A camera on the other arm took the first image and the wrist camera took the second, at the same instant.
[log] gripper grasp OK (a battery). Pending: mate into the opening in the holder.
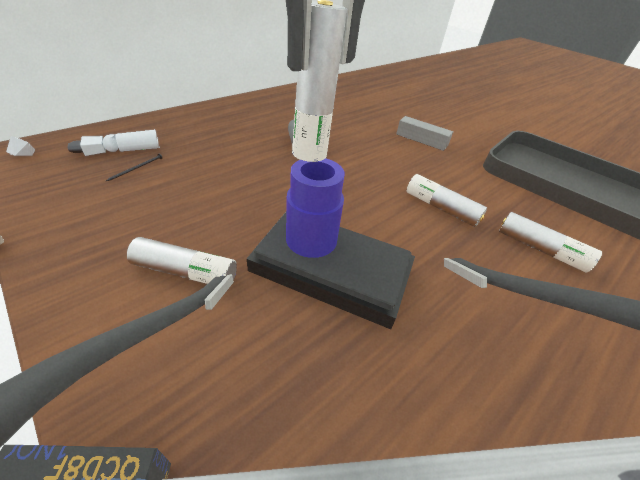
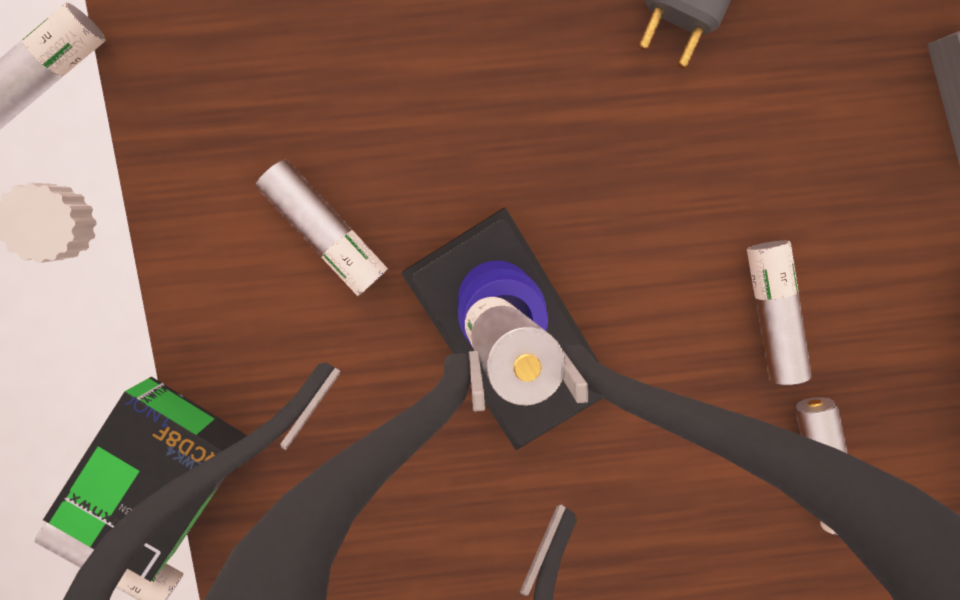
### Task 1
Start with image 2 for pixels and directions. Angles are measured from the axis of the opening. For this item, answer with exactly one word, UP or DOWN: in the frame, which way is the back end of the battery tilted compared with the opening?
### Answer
UP
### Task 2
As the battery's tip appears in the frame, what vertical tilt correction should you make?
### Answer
Tip tilted up
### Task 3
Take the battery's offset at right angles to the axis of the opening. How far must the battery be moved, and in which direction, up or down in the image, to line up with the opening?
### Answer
1.4 mm down
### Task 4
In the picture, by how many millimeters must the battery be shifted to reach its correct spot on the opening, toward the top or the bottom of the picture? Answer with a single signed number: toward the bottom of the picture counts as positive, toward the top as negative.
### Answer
+1.4 mm
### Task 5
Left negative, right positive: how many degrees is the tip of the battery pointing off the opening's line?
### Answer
-4°
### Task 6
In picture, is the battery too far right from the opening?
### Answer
No
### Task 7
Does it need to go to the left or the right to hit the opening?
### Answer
right
